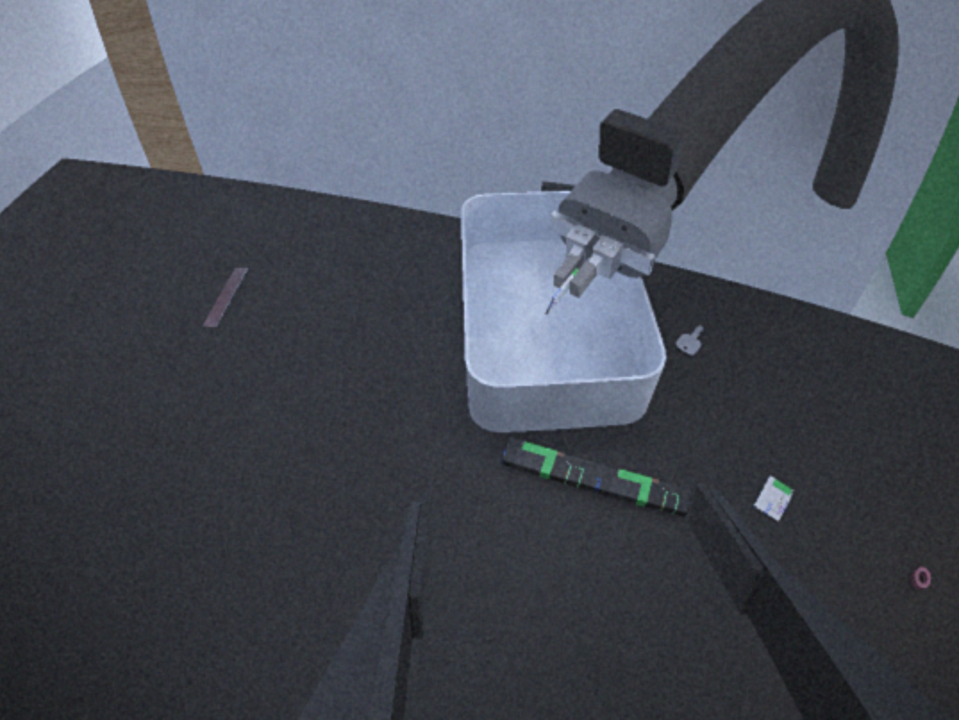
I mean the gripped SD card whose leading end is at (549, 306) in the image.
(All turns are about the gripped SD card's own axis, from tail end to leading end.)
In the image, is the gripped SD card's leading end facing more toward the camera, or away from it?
Toward

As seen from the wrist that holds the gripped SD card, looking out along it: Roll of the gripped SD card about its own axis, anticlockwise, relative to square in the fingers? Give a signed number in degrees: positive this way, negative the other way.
+14

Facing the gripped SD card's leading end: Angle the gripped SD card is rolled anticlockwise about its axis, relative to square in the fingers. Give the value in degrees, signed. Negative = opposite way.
-14
